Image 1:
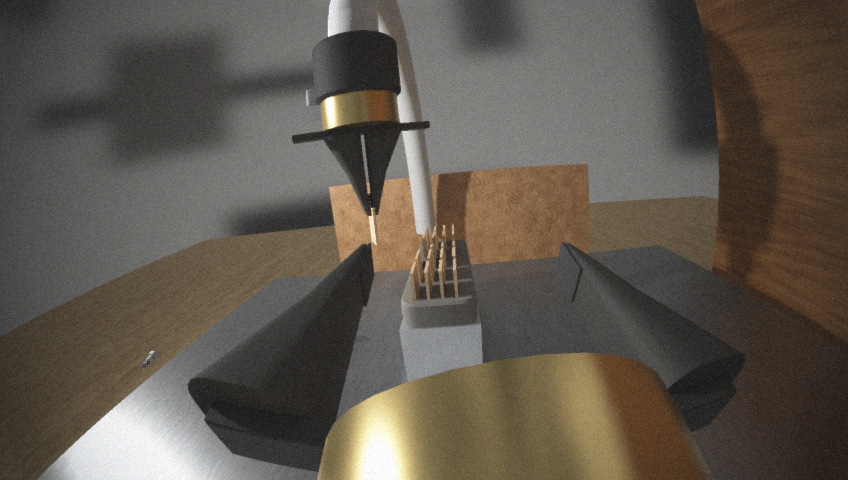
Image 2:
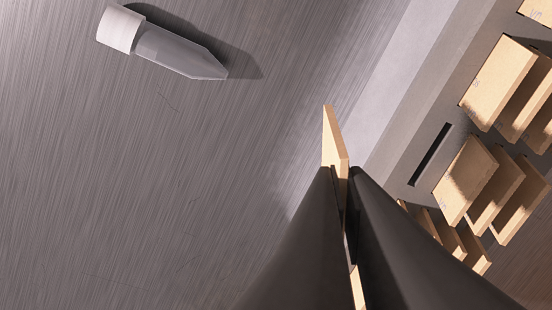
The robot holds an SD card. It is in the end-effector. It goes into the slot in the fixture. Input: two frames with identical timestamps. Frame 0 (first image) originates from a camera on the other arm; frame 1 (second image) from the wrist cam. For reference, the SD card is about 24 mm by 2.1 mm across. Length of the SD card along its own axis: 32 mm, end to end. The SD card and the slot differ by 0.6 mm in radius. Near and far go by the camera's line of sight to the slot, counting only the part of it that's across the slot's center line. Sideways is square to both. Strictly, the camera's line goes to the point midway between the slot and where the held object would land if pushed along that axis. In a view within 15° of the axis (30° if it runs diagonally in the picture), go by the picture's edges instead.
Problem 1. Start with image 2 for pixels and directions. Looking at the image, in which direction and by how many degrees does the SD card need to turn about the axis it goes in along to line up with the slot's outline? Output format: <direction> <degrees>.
clockwise 23
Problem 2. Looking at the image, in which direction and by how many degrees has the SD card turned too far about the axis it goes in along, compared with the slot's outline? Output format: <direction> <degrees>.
counterclockwise 23
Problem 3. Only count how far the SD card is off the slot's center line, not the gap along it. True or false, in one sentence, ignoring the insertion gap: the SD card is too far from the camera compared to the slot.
False, it is not too far from the camera.
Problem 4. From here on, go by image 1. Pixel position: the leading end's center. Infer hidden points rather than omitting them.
[375, 243]
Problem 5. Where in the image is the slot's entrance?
[423, 265]
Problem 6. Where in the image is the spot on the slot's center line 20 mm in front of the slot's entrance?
[421, 243]
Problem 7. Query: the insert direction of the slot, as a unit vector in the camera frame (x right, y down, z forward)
[0.10, 0.97, 0.22]
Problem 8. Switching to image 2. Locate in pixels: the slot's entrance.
[430, 155]
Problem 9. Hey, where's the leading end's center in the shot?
[326, 145]
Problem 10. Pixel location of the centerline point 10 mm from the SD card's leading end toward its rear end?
[330, 161]
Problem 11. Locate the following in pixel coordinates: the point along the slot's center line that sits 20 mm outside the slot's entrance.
[447, 187]
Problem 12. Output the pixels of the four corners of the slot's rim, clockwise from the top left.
[446, 121], [454, 125], [415, 187], [406, 184]
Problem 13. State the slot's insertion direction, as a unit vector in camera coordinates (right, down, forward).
[0.00, -0.46, 0.89]
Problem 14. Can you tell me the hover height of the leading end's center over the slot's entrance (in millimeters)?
23.3 mm
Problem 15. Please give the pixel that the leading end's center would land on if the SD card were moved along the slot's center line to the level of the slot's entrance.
[319, 112]
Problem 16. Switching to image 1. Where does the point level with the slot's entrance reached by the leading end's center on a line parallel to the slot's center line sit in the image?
[379, 268]
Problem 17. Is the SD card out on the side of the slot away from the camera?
Yes
